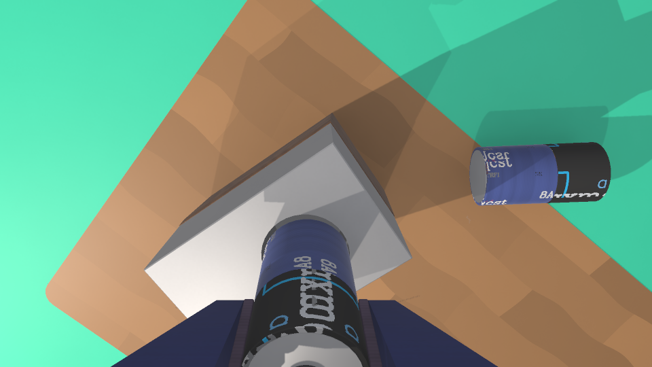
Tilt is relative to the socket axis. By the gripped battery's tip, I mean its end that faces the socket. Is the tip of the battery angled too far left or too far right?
Too far left
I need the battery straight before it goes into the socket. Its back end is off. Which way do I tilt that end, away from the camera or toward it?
Toward the camera.
